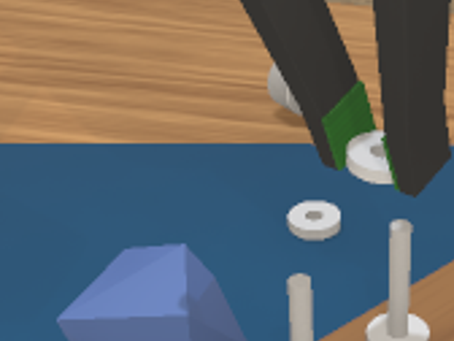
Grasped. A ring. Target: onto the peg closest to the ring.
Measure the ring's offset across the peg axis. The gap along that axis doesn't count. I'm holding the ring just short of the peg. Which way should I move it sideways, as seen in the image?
Right.
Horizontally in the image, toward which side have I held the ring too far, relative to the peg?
The left.
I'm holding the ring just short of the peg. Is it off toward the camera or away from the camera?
It's off away from the camera.
